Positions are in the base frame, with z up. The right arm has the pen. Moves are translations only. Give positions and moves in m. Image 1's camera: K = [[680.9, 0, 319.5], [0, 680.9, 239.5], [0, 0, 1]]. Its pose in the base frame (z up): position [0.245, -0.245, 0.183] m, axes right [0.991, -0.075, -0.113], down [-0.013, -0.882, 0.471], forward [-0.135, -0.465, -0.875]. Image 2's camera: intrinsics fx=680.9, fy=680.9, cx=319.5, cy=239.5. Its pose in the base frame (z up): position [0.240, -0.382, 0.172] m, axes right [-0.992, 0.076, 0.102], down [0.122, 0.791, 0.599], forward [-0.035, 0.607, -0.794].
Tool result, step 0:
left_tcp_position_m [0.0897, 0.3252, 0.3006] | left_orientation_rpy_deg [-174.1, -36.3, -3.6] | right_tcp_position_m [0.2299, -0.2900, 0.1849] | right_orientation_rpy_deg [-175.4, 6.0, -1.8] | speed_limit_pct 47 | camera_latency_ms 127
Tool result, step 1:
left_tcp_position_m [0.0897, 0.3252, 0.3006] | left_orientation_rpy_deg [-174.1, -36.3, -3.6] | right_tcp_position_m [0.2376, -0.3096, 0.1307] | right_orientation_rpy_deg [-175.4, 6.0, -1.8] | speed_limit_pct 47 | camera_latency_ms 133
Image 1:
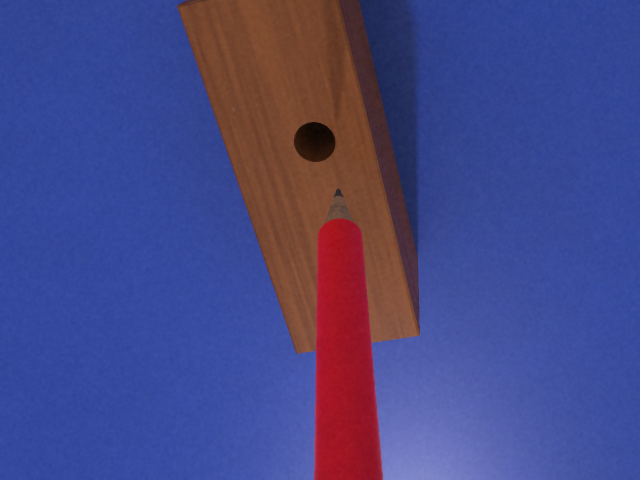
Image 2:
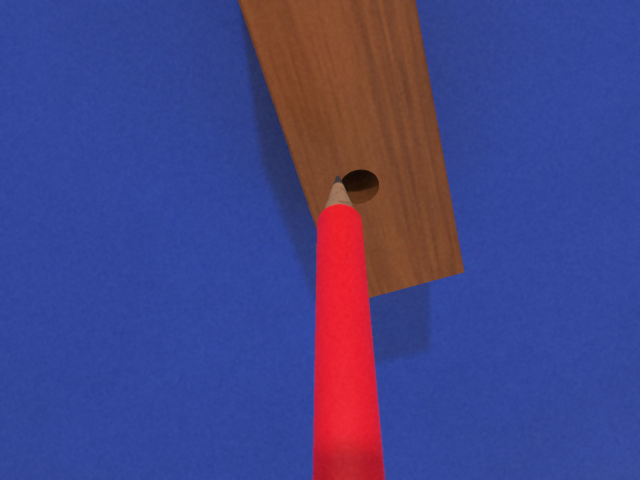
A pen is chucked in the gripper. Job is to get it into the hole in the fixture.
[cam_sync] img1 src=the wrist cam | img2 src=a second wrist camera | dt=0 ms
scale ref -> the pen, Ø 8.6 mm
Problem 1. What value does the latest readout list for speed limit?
47%
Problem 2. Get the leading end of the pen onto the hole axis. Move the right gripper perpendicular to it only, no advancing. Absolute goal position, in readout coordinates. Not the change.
[0.2321, -0.3013, 0.1307]
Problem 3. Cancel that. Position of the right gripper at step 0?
[0.2299, -0.2900, 0.1849]
